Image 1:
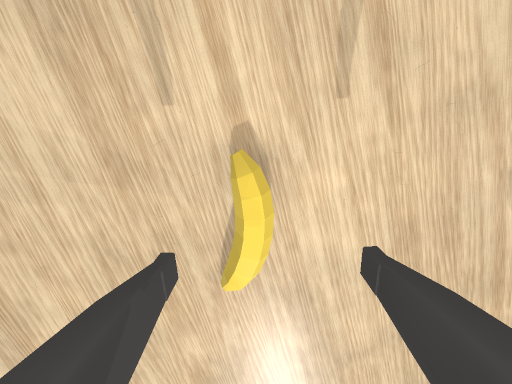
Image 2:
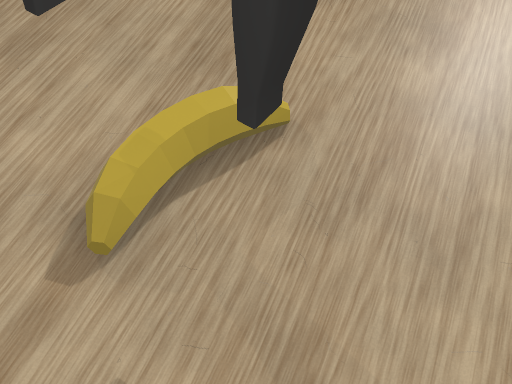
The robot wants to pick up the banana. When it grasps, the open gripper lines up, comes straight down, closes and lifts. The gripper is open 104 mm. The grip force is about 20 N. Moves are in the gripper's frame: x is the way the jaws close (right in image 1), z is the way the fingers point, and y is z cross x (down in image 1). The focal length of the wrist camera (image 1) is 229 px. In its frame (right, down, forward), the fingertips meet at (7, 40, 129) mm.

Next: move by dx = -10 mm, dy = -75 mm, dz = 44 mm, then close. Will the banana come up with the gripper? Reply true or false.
false

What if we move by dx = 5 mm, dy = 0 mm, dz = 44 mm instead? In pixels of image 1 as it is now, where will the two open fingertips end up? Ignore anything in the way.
(202, 231) and (341, 226)

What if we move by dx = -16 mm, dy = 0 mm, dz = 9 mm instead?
(155, 257) and (326, 252)
